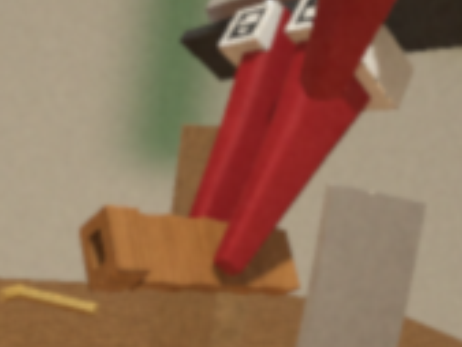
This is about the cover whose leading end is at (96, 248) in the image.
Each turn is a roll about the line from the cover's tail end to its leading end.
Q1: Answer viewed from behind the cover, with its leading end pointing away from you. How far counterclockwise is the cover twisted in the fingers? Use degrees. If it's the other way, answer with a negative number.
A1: -27
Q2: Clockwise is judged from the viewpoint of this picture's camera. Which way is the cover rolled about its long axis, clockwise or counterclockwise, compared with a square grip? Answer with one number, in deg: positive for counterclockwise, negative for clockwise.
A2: 27
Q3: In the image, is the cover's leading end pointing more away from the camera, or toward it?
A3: toward
